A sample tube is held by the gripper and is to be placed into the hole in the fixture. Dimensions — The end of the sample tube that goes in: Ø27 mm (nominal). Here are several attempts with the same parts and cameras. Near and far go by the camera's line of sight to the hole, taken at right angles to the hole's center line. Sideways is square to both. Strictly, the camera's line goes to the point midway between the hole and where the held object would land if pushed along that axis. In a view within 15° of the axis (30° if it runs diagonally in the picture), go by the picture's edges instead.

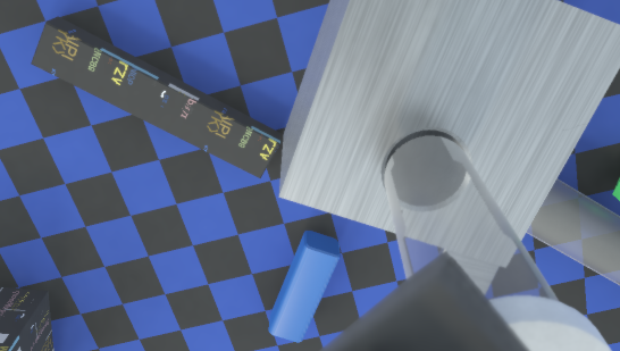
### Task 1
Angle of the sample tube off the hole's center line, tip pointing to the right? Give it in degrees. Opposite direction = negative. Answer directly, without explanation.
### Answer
1
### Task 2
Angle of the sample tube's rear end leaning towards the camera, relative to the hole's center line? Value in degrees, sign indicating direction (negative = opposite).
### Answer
3

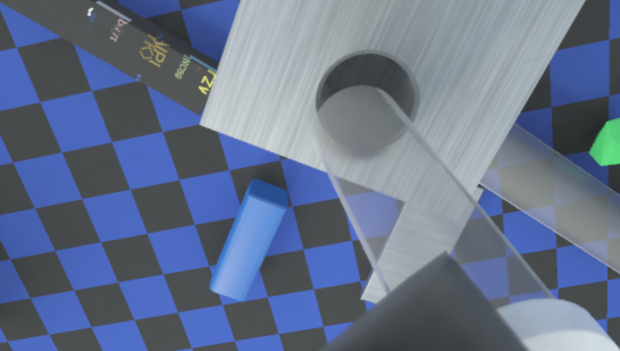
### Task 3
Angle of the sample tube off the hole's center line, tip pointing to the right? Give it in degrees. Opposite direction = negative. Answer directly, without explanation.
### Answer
-12
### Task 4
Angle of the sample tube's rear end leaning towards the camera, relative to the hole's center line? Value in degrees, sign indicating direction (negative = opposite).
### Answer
-9

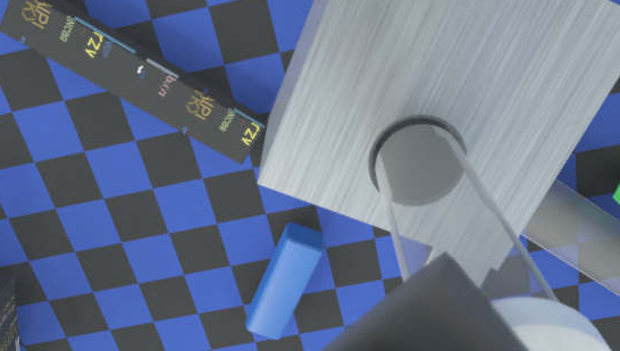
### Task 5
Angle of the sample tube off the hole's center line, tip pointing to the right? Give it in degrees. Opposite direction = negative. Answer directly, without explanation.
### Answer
0
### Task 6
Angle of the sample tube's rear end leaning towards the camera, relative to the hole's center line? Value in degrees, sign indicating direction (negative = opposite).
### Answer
0
